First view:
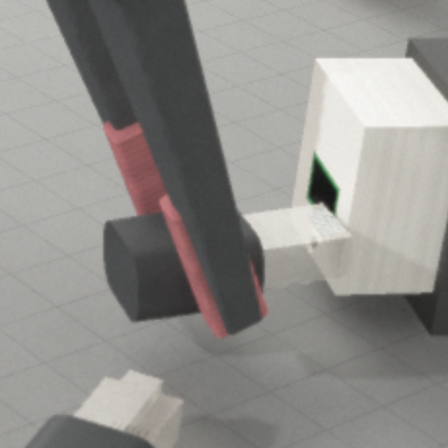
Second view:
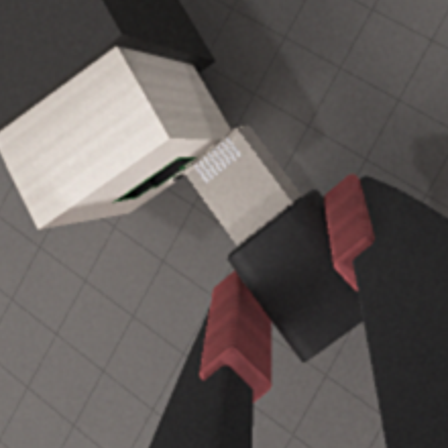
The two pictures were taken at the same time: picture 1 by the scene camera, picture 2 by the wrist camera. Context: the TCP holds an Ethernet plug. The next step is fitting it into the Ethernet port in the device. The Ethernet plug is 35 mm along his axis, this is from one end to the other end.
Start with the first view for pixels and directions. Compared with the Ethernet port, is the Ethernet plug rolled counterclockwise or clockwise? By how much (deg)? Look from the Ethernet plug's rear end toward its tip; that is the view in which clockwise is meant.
counterclockwise, 2°
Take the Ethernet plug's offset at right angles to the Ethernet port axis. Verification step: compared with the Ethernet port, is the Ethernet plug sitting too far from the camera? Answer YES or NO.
NO
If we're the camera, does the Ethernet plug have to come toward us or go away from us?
away from us
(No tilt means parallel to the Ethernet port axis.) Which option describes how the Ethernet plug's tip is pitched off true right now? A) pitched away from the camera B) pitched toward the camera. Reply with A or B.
A
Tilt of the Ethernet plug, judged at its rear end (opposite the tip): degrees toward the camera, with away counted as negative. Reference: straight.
2°
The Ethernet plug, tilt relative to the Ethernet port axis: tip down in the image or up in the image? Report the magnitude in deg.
up, 7°
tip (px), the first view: (337, 238)
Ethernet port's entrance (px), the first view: (323, 193)
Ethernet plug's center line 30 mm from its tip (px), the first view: (151, 266)
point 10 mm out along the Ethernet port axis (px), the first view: (262, 194)
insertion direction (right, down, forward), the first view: [0.98, -0.03, 0.21]
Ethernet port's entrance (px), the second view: (156, 178)
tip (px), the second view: (216, 147)
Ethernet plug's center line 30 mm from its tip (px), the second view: (328, 299)
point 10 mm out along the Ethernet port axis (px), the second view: (185, 231)
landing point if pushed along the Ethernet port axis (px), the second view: (213, 142)
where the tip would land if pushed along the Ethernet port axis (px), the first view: (342, 238)
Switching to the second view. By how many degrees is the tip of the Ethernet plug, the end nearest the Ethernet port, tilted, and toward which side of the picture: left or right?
6° to the left
